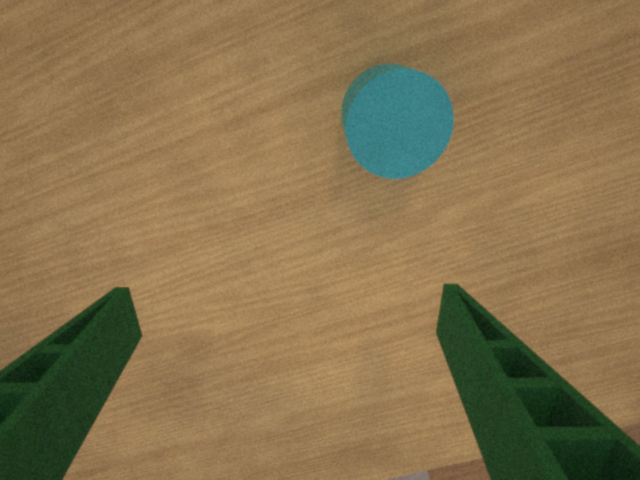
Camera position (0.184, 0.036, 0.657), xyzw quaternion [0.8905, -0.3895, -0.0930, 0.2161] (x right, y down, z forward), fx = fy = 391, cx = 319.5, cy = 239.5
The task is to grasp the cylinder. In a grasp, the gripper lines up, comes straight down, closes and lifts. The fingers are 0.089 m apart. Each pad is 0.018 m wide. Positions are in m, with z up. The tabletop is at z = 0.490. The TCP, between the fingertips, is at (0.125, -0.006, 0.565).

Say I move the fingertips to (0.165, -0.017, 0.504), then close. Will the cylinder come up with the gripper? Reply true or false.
false

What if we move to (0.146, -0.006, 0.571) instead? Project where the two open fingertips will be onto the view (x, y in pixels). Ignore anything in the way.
(168, 279) and (508, 275)

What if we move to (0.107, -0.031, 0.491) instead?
(223, 270) and (402, 268)

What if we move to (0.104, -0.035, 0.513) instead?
(217, 304) and (413, 302)

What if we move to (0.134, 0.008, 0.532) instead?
(153, 219) and (408, 216)

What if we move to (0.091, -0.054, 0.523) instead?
(228, 357) and (423, 355)

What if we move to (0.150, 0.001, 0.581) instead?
(138, 279) and (527, 274)
